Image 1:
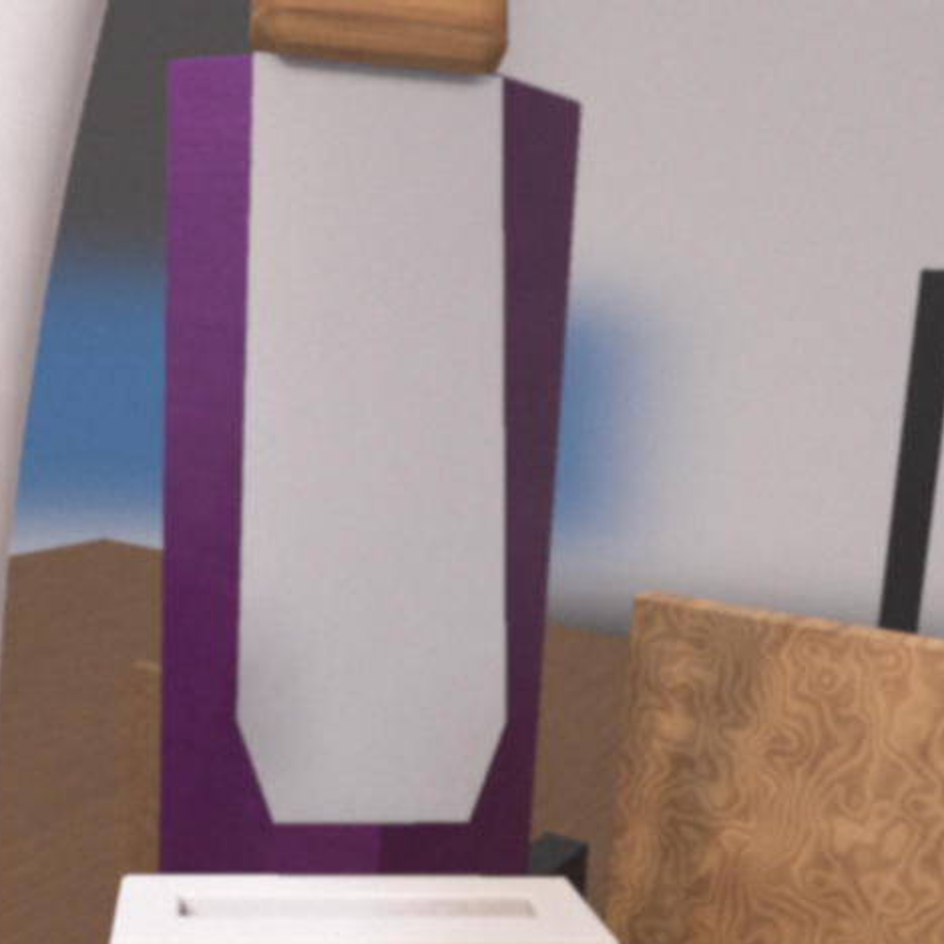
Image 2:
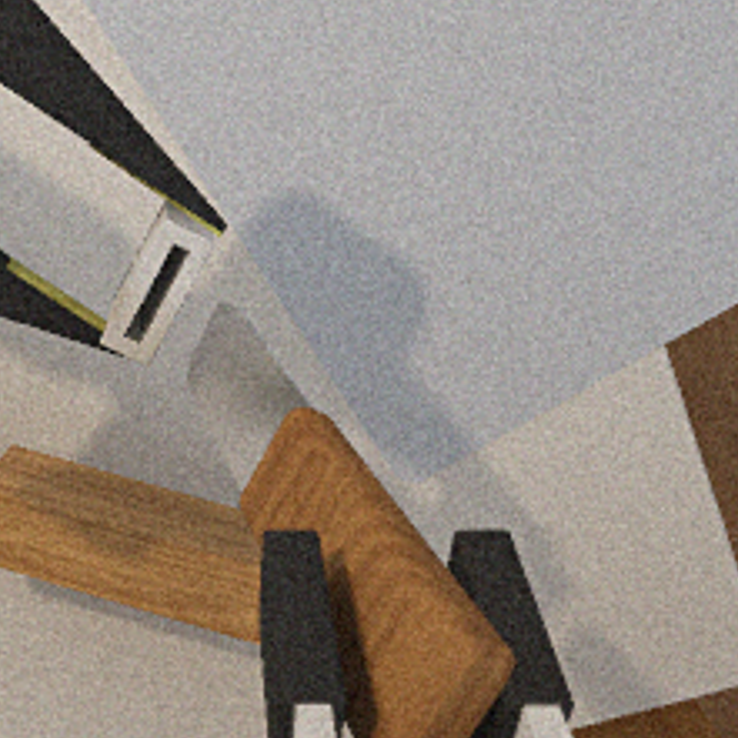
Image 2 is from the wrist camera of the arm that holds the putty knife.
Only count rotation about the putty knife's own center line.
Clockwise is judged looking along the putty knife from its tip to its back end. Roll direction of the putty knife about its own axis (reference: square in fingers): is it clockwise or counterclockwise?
counterclockwise
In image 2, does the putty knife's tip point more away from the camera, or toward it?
away
